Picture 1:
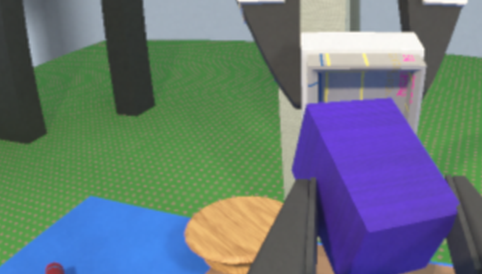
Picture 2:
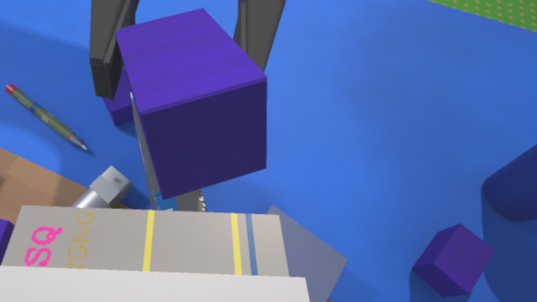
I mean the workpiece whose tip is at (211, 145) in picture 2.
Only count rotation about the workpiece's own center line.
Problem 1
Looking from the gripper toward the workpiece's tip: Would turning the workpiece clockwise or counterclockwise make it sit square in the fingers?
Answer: Counterclockwise
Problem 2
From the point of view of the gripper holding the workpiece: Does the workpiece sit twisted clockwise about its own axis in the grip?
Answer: Yes
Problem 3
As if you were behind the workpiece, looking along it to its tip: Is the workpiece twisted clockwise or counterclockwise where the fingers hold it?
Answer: Clockwise
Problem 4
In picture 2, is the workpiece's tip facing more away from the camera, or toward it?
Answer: Toward
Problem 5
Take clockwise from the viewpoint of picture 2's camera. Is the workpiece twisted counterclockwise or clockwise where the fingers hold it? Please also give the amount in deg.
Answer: Counterclockwise, 14°
